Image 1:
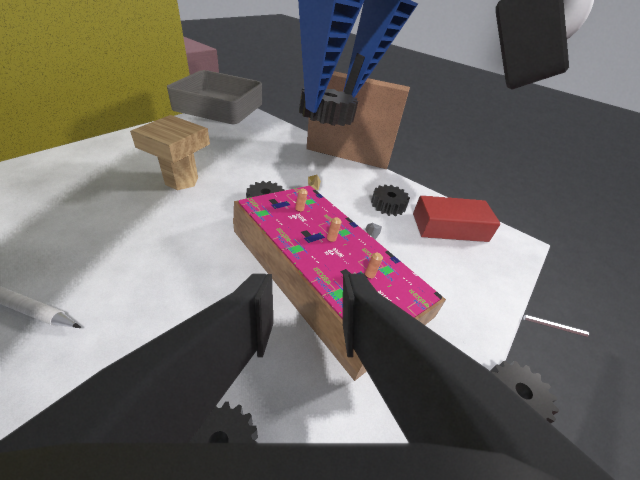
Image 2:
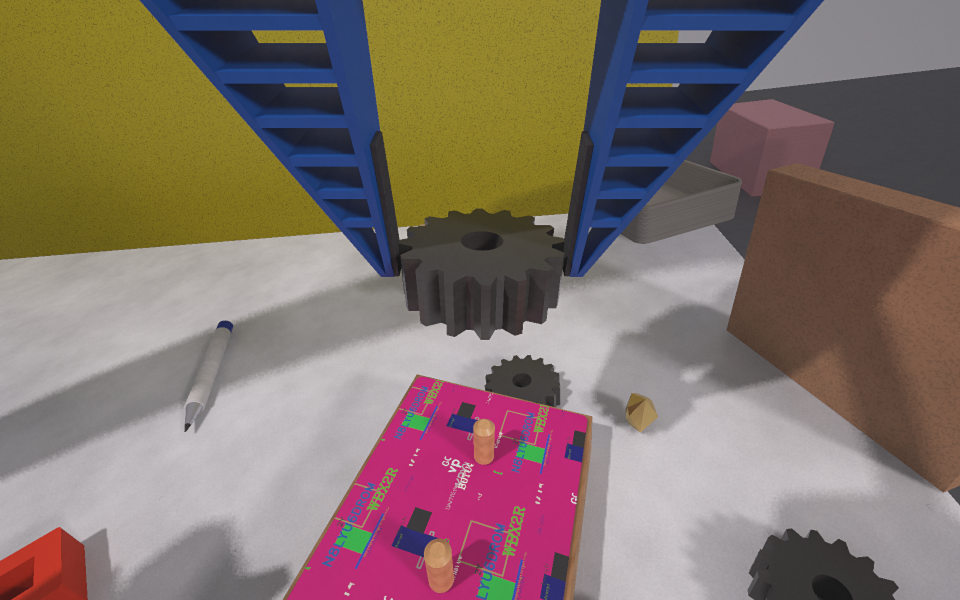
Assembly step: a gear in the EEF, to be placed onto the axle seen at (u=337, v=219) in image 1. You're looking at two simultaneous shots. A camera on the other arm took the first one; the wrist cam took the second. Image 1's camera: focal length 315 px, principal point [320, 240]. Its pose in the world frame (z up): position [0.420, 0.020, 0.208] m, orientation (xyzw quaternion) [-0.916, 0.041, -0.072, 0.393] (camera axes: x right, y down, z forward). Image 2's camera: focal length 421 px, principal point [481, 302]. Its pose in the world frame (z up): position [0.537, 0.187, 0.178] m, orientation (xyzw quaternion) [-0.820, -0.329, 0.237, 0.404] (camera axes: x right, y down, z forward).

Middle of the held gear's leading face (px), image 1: [326, 115]
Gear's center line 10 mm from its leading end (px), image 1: [328, 101]
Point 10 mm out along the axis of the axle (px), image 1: [340, 208]
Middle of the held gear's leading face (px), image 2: [481, 290]
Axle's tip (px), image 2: [437, 550]
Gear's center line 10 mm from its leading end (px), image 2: [481, 257]
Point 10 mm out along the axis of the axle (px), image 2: [435, 534]
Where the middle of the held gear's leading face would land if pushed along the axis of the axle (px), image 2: [481, 442]
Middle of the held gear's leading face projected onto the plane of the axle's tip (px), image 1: [309, 194]

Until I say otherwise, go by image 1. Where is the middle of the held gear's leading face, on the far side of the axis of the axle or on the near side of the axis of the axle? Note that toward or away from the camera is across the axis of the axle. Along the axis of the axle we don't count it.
Far side

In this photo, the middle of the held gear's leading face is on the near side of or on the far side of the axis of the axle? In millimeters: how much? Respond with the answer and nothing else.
Far side, 27.6 mm

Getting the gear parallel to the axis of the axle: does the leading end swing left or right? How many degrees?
Left, 1.4°

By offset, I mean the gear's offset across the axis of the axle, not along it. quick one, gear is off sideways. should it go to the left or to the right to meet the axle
to the right

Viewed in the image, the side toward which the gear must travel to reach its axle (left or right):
Right

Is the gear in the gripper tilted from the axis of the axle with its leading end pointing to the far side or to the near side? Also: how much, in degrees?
Near side, 1.1°
